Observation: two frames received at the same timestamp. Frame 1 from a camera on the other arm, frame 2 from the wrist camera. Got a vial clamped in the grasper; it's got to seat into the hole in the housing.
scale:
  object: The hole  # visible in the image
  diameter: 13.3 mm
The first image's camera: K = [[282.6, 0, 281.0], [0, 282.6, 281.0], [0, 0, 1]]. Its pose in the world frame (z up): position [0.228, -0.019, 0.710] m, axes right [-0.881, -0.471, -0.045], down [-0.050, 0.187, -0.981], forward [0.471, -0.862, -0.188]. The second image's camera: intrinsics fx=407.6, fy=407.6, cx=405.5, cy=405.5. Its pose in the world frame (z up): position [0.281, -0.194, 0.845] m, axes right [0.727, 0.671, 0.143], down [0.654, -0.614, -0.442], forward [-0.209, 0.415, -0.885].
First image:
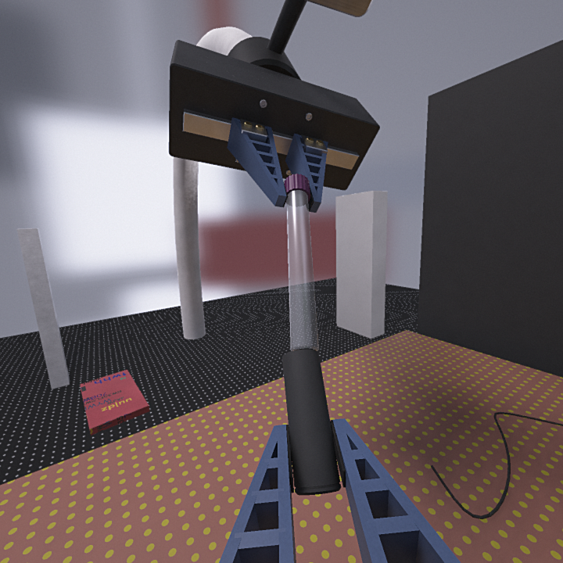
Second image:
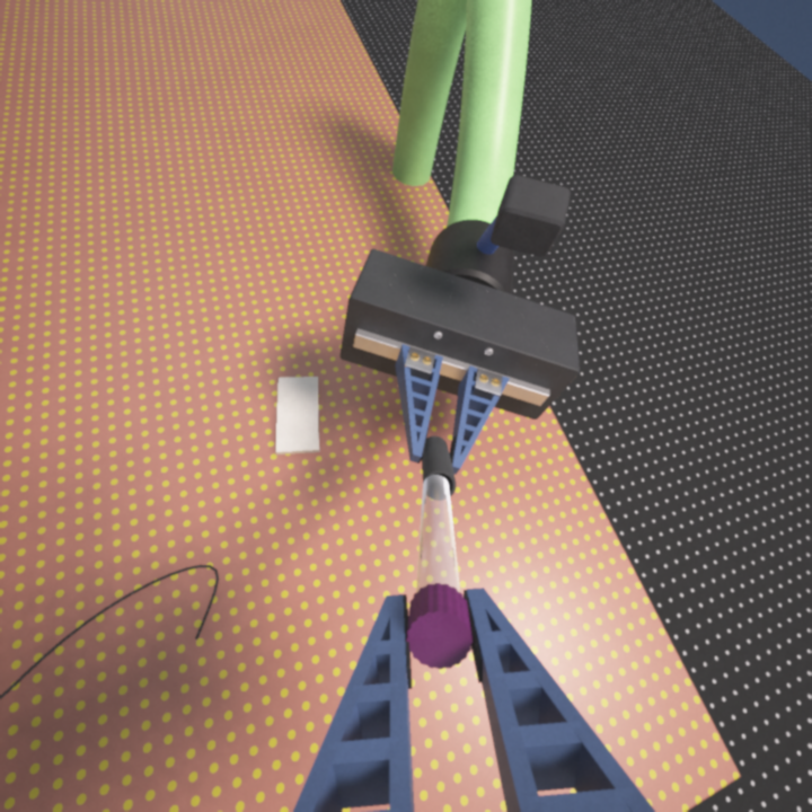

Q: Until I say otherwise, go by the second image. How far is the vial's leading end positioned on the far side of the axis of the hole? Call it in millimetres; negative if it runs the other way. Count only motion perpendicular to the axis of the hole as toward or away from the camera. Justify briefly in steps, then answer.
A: The second image: tip at [435, 486], hole at [439, 485]
The first image: tip at [304, 351], hole at [300, 355]
Let g be the gap along the axis, d the offset away from the second image's camera, and s the offset to the right in the second image
s ≈ -2.0 mm
In the second image it looks 0.0 mm out along the axis: 0.46 g + 0.89 d + 0.01 s = 0.0
In the first image it looks 1.5 mm out along the axis: 0.95 g - 0.27 d + 0.14 s = 1.5
Solving: g = 1.6 mm, d = -0.8 mm
=> -0.8
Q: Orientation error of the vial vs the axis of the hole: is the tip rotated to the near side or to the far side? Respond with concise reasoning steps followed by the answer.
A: Tip at [435, 486]
50 mm back along its center line: [436, 536]
If it were straight, that would be at [443, 550]
The difference has a component of 14.1 px to the near side
At about 2.37 px/mm, that's 14.1 / 2.37 = 5.9 mm
Its rear end leans asin(5.9 / 50) = 7° that way, so its tip points to the far side
=> far side
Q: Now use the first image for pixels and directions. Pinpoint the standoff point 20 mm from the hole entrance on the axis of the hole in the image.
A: [295, 314]
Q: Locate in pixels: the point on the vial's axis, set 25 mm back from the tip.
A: [302, 299]
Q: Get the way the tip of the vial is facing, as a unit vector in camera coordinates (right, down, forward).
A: [0.01, 0.89, -0.46]
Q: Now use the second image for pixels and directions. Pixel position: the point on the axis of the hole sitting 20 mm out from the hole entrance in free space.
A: [442, 506]
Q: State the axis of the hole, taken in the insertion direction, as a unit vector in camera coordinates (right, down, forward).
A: [0.01, -0.28, 0.96]
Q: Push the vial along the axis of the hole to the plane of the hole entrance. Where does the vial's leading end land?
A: [435, 484]
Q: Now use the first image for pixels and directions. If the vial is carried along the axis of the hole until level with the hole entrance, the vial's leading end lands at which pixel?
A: [305, 355]
